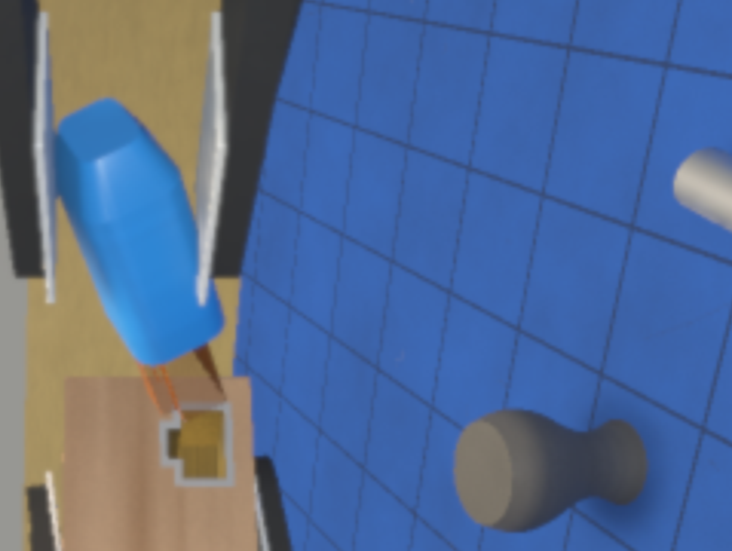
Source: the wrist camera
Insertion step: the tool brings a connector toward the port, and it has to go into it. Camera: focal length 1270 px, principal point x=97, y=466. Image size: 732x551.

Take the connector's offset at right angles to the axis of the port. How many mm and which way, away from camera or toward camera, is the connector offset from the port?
2 mm toward the camera.

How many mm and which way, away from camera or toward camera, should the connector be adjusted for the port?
2 mm away from the camera.

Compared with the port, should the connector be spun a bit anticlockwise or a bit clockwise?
clockwise

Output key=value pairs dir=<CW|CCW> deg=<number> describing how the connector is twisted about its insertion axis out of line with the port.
dir=CCW deg=25

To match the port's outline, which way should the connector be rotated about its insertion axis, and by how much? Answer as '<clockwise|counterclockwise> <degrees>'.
clockwise 25

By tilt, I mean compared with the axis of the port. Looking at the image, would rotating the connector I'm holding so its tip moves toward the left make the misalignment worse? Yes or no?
No

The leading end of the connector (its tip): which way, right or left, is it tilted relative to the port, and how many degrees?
Right, 19°

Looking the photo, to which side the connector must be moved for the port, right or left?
Right

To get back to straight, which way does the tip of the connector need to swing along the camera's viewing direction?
Away from the camera

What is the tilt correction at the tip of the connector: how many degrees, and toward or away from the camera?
15° away from the camera
